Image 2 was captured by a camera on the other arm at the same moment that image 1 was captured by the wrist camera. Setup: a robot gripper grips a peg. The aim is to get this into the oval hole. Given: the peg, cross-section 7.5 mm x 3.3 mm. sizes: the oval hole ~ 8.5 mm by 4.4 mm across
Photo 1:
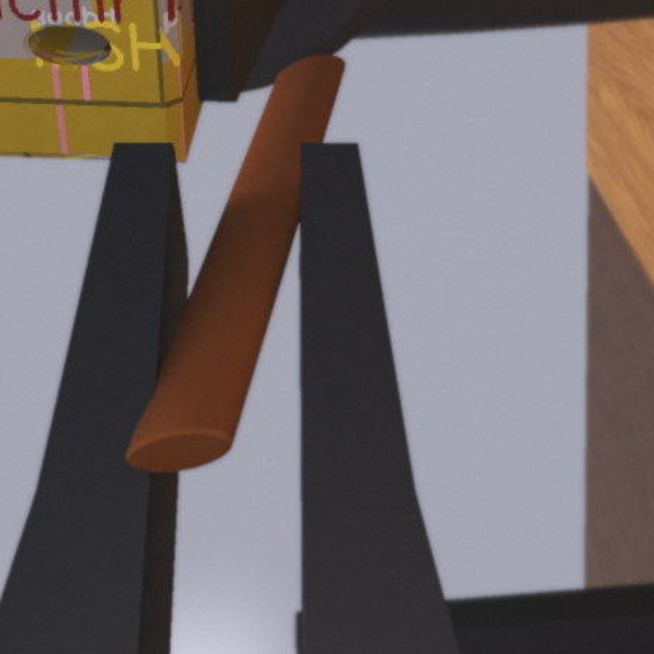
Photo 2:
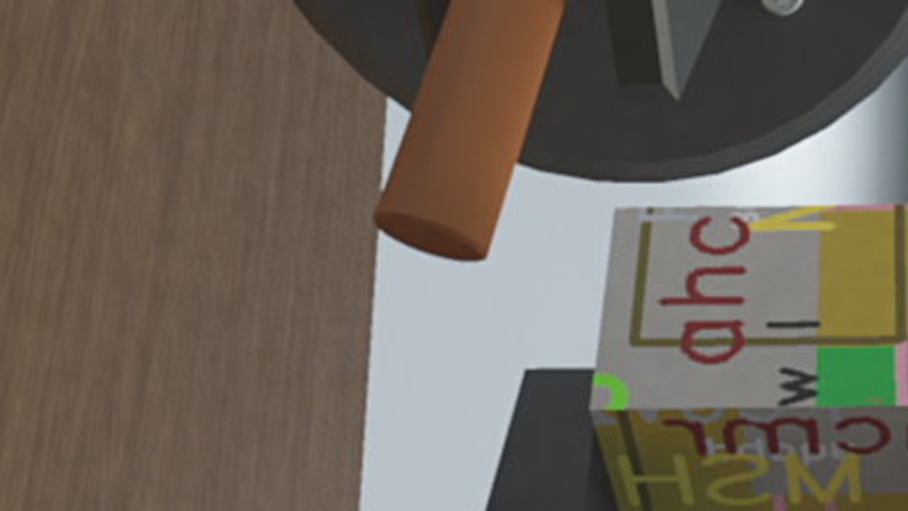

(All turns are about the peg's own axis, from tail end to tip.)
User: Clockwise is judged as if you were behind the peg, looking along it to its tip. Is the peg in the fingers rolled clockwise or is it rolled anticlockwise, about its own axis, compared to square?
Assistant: anticlockwise

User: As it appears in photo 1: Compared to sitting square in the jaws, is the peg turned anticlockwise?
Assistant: yes

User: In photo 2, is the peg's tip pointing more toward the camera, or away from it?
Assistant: toward

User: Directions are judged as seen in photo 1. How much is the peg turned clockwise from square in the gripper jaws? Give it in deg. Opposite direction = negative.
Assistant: -24.1

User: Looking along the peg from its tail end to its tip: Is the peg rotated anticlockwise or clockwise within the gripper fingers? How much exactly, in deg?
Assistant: anticlockwise, 24.1°
